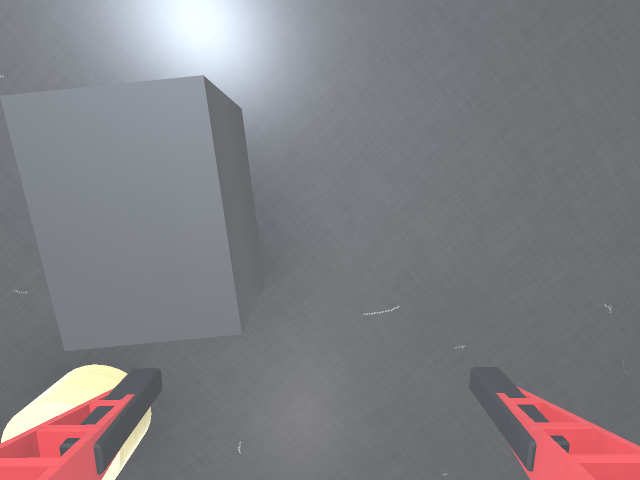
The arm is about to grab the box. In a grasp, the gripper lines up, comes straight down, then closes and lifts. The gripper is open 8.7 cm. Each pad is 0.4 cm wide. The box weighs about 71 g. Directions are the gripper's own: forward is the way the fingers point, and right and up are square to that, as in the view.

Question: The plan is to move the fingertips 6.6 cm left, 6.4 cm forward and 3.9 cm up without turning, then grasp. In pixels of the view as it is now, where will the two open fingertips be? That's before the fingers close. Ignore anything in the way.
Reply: [68, 214] and [266, 214]

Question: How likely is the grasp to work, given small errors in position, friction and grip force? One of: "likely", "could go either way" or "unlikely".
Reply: likely

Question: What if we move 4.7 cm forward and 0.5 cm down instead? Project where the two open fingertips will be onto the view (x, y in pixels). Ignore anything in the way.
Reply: [212, 326] and [420, 325]

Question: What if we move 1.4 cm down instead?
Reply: [166, 421] and [465, 420]

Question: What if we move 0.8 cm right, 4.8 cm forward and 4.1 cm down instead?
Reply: [234, 399] and [432, 399]

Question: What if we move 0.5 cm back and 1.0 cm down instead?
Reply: [158, 421] and [473, 420]

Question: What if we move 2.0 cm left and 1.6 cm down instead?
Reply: [99, 430] and [398, 429]

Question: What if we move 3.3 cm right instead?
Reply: [279, 378] and [584, 377]
